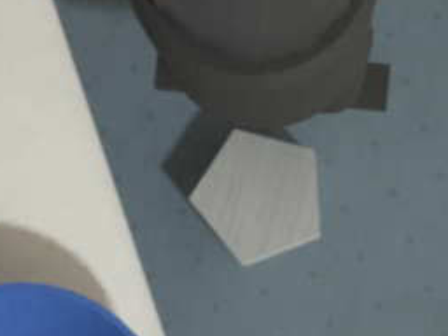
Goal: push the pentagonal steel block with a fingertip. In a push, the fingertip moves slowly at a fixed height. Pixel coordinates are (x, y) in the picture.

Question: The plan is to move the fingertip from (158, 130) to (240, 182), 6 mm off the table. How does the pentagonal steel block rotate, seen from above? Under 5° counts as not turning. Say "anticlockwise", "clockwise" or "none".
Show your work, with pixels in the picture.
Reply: In the picture, it goes mostly right.
The center of mass is at (261, 198).
The push's line passes through the center of mass.
Pushing right, through the center of mass, slides it with almost no turn.
Answer: none
